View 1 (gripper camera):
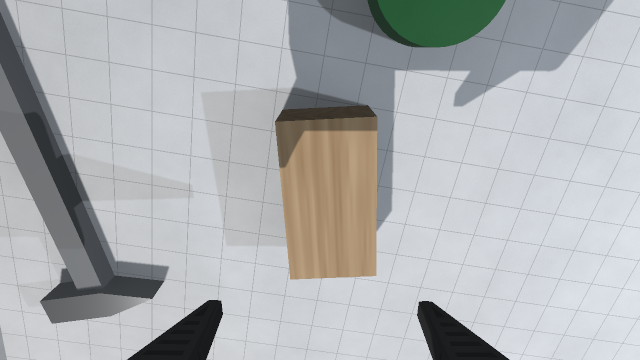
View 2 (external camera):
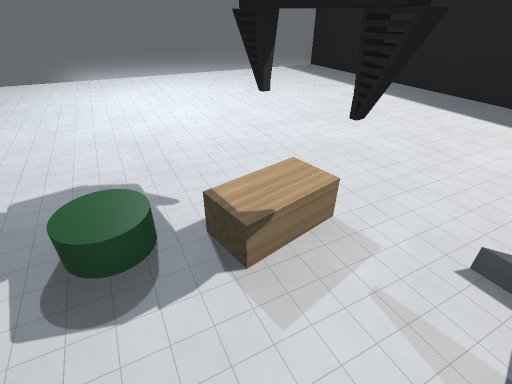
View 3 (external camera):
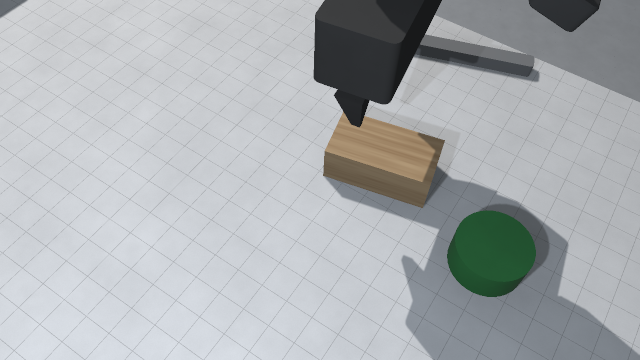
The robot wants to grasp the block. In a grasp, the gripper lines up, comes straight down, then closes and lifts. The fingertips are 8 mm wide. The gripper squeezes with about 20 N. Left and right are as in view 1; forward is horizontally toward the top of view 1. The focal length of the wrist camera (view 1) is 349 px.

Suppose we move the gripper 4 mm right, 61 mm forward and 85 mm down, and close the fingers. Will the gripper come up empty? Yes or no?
No
